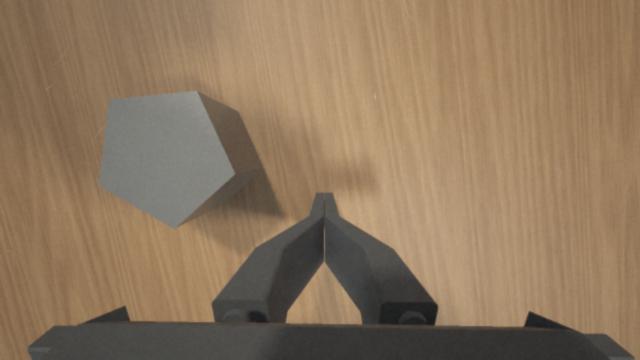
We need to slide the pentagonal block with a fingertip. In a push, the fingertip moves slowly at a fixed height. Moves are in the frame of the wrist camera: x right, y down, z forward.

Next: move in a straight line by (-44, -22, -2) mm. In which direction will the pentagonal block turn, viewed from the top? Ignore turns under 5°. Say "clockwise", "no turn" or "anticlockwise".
no turn

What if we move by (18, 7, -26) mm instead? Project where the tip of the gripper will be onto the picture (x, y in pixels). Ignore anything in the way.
(368, 236)

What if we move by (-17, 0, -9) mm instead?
(289, 215)
